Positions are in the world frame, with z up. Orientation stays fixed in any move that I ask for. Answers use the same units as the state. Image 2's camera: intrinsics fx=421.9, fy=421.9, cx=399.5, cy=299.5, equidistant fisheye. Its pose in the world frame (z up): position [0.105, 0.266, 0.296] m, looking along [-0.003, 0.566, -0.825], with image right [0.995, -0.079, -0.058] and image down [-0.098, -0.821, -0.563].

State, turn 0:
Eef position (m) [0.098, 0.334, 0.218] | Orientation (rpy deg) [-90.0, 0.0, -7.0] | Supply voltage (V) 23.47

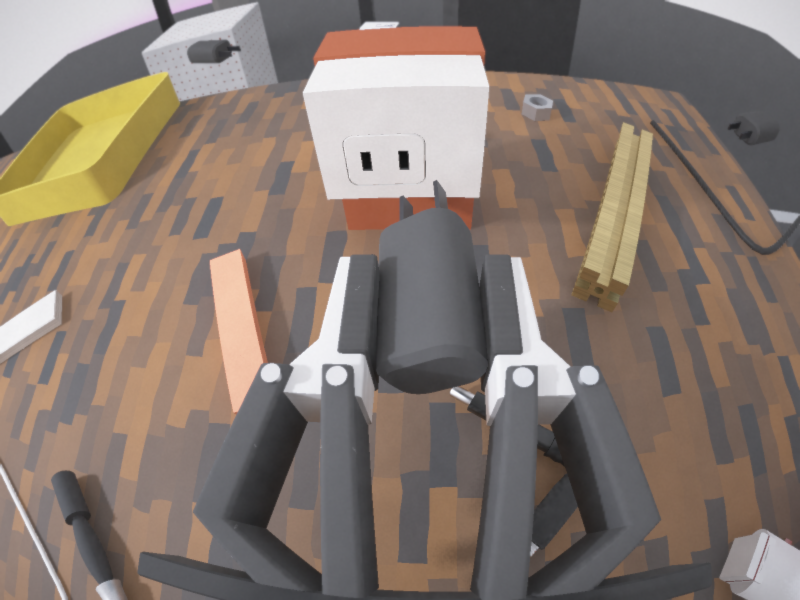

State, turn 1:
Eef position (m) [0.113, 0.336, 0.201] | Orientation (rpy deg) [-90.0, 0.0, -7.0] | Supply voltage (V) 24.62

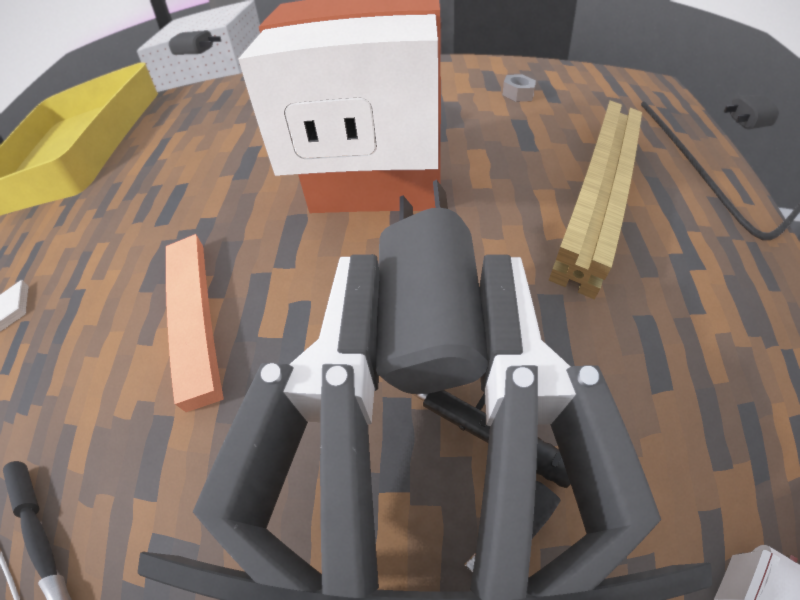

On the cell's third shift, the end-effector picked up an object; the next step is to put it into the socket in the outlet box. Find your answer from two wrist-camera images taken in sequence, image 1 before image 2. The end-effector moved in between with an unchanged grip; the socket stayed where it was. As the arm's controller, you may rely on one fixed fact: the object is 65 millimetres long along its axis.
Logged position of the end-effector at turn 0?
[0.098, 0.334, 0.218]
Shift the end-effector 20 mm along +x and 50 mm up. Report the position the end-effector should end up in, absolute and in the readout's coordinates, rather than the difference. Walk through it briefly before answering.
Now at [0.113, 0.336, 0.201]
Move by [0.020, 0.000, 0.050]
x: 0.113 + 0.020 = 0.133
y: 0.336 + 0.000 = 0.336
z: 0.201 + 0.050 = 0.251
So: [0.133, 0.336, 0.251]
